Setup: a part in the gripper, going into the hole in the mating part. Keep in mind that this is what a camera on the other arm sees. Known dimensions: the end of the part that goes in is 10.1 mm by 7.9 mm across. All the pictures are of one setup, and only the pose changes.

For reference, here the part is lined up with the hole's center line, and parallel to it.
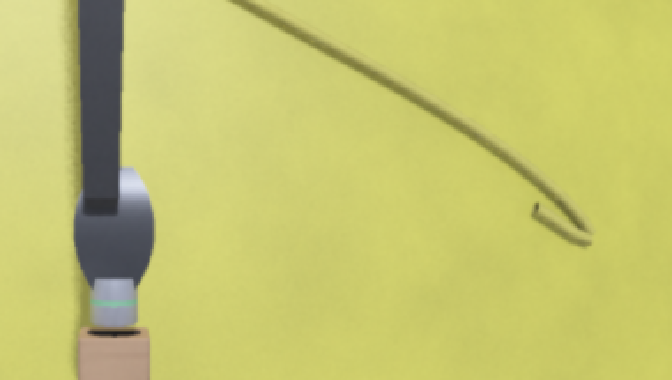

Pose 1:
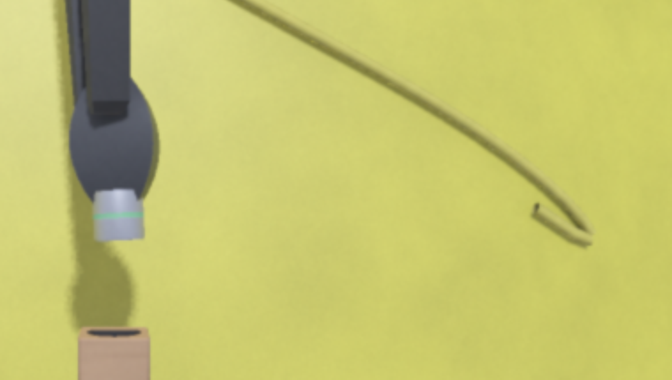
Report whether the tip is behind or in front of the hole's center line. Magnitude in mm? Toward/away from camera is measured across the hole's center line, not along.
7 mm in front
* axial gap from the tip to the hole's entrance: 20 mm

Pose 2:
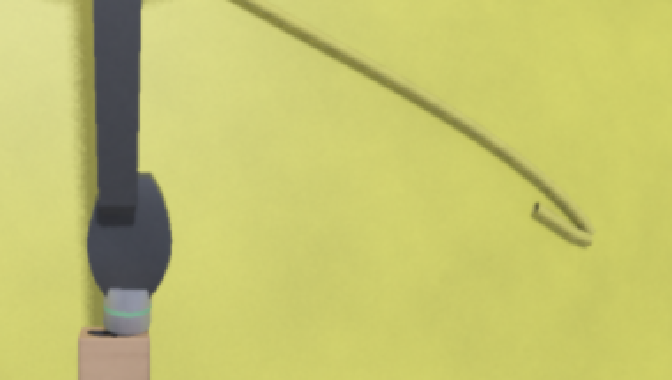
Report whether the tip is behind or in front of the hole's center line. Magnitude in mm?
0 mm
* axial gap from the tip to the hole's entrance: 2 mm

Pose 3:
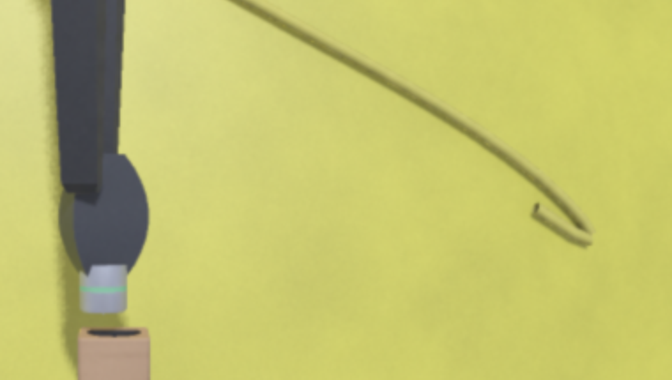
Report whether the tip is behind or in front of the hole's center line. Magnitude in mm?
0 mm
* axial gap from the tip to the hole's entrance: 5 mm

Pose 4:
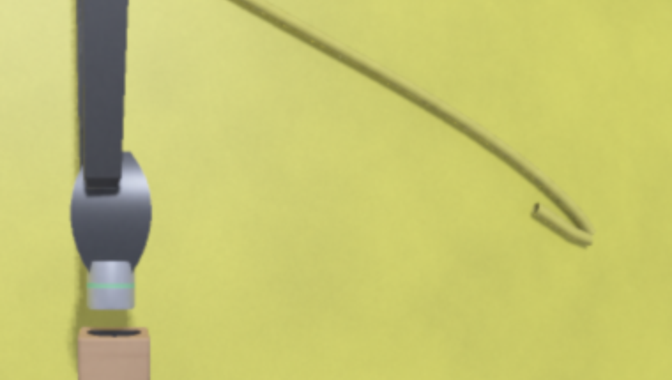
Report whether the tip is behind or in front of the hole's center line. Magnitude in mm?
1 mm in front
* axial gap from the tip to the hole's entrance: 5 mm

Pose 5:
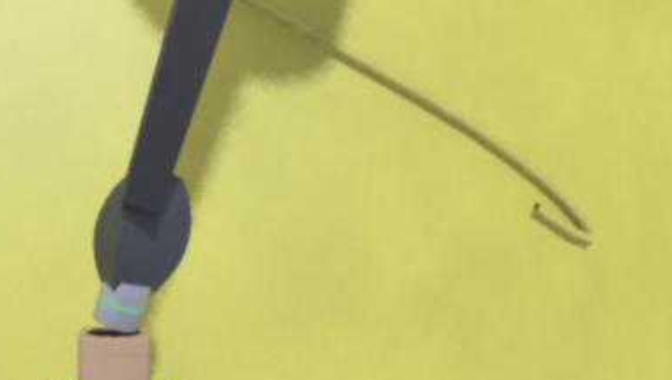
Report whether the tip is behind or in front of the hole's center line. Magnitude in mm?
3 mm in front
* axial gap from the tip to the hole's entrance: 2 mm

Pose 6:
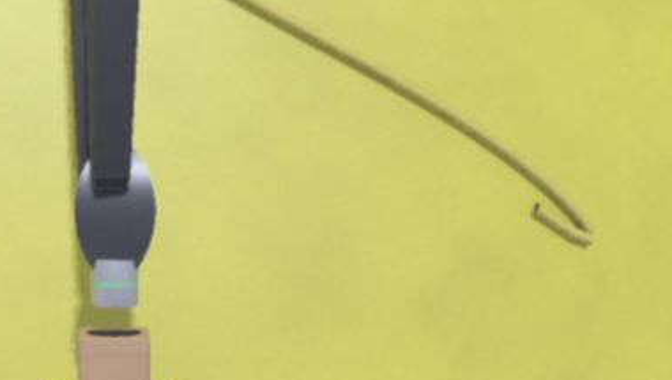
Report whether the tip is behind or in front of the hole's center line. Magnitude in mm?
0 mm
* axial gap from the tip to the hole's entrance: 6 mm

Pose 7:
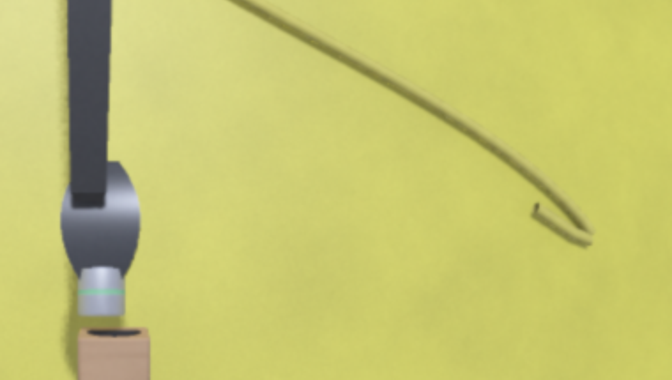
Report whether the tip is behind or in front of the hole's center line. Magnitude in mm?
0 mm
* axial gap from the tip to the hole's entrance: 4 mm
